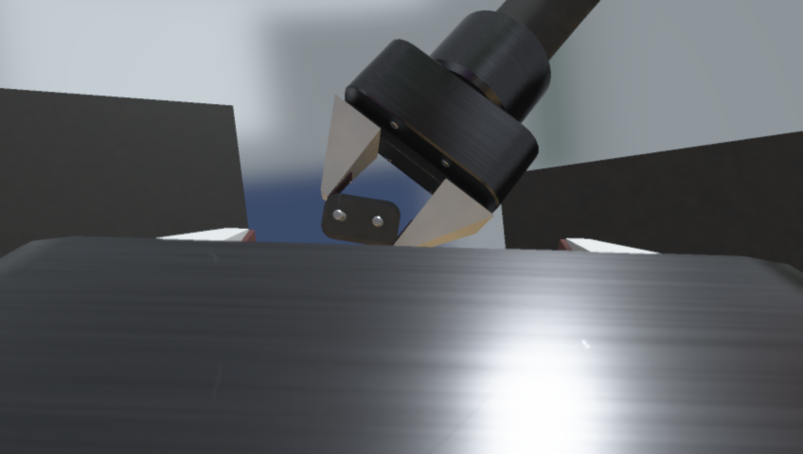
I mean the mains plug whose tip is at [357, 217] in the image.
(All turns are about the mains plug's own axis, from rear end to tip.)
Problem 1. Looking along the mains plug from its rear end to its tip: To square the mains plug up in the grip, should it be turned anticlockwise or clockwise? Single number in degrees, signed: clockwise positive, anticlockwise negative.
-29
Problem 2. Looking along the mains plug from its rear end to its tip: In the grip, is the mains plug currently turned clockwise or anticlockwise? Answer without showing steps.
clockwise
